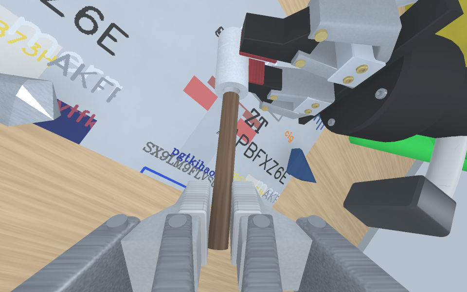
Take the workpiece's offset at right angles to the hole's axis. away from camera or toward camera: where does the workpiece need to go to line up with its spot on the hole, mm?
away from camera, 4.3 mm
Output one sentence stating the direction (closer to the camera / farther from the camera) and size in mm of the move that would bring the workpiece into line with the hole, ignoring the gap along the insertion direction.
Move it 4.3 mm farther from the camera.
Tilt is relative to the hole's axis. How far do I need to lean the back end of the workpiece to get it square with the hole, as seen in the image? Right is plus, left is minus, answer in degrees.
2°
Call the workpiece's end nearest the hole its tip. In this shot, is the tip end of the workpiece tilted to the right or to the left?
It's tilted to the right.
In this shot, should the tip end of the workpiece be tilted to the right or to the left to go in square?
It should be tilted to the left.
